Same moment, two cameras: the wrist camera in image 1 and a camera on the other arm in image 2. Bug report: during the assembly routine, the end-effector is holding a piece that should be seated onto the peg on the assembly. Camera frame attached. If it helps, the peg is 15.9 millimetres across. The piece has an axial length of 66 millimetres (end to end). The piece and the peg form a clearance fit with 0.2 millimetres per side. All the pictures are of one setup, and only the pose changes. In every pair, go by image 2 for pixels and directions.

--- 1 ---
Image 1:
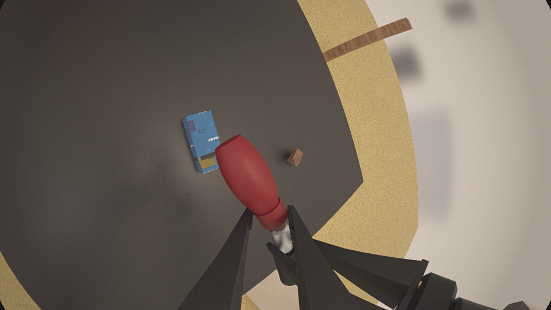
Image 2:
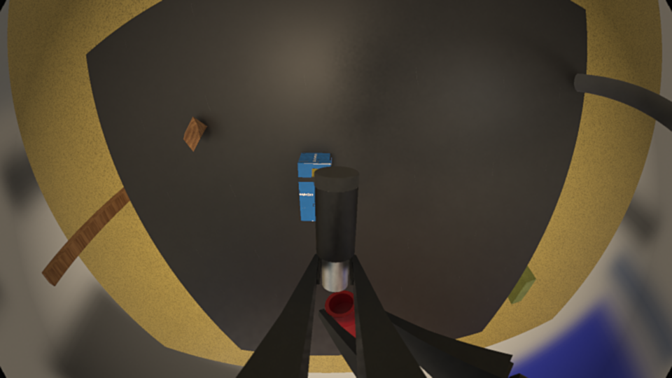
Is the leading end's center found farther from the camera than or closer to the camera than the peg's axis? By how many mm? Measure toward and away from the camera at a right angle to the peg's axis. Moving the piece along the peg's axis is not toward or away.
closer, 4.3 mm
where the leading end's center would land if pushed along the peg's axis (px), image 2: [341, 290]

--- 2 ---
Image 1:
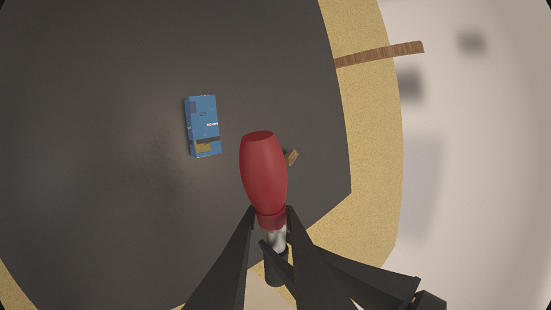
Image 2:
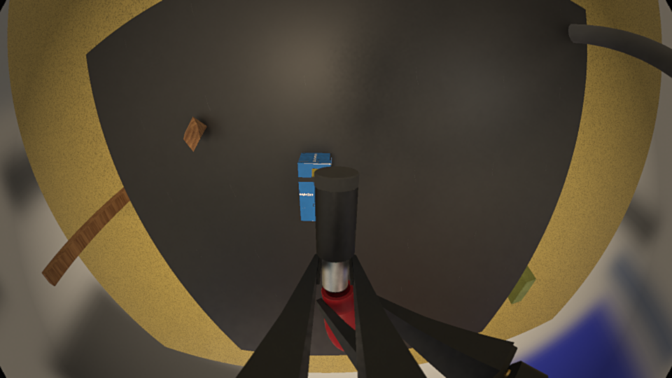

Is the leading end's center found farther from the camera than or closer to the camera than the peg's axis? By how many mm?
farther, 1.6 mm
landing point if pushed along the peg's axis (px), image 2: [337, 283]

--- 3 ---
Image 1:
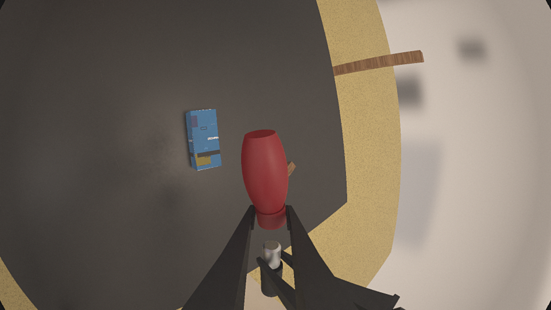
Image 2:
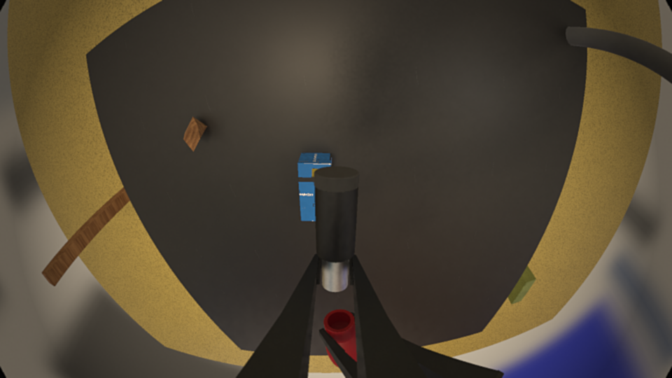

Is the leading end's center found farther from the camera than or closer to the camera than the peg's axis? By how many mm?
closer, 3.8 mm
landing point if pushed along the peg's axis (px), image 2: [339, 289]

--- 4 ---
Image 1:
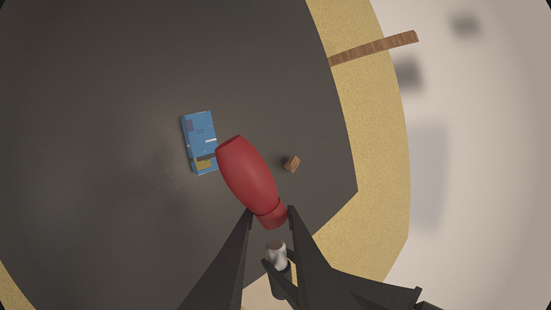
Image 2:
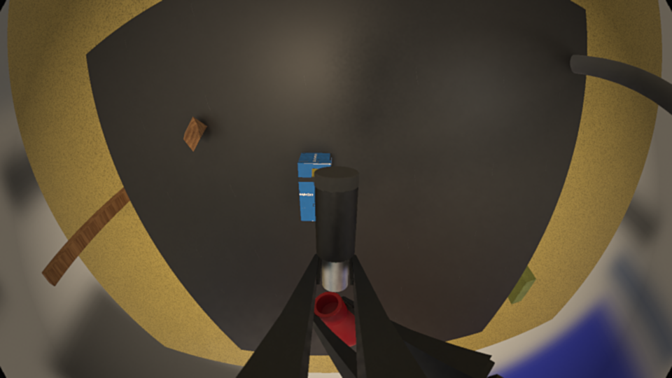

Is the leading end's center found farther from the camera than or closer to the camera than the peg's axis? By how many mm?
farther, 2.9 mm
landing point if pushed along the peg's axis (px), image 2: [326, 282]

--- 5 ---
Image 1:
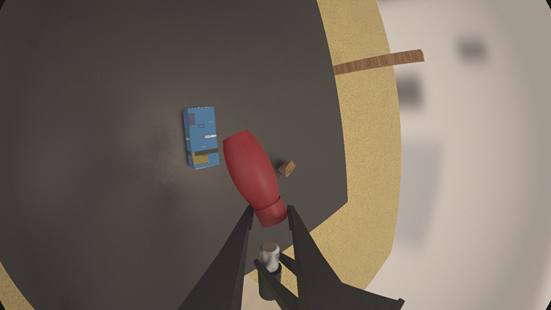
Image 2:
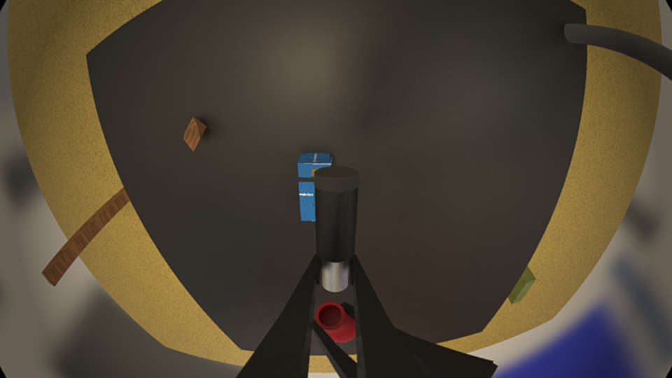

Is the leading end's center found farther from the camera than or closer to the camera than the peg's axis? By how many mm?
closer, 1.6 mm
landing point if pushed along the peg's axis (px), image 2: [329, 287]

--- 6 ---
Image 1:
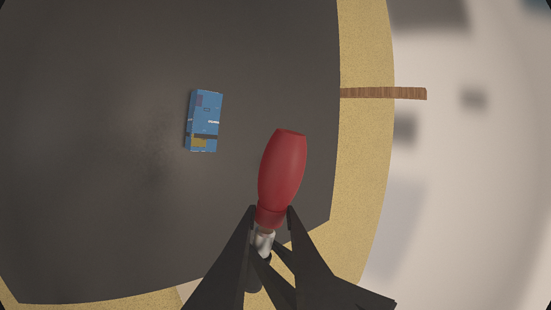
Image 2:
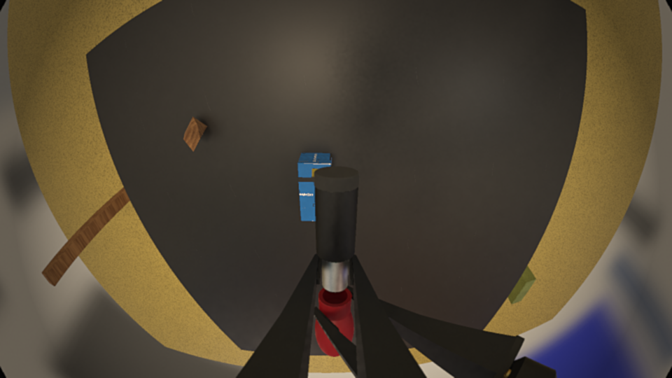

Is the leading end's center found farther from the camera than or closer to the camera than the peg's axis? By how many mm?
closer, 0.1 mm
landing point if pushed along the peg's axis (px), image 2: [335, 285]
